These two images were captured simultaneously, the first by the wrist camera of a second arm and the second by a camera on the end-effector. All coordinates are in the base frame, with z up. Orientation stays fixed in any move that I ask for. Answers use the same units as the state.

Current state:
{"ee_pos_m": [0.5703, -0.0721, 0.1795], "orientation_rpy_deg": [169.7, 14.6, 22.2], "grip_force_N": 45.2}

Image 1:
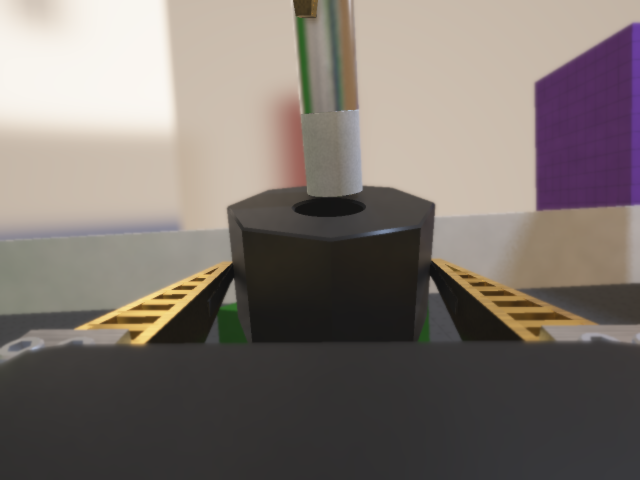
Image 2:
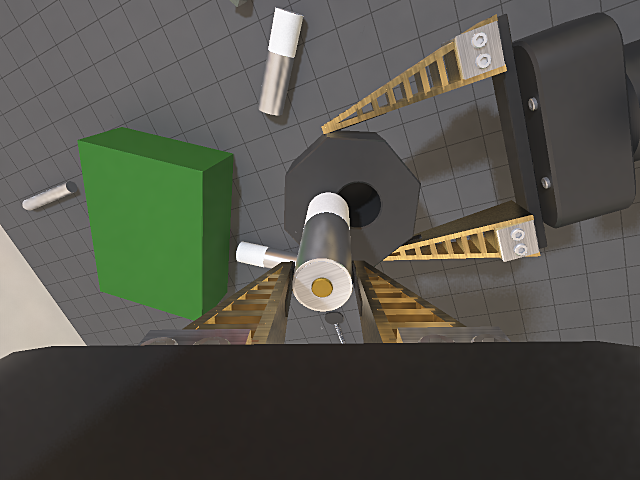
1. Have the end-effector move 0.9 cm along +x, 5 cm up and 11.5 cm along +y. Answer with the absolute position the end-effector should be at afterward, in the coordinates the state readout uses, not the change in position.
[0.5793, 0.0429, 0.2295]
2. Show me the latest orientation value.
[169.7, 14.6, 22.2]
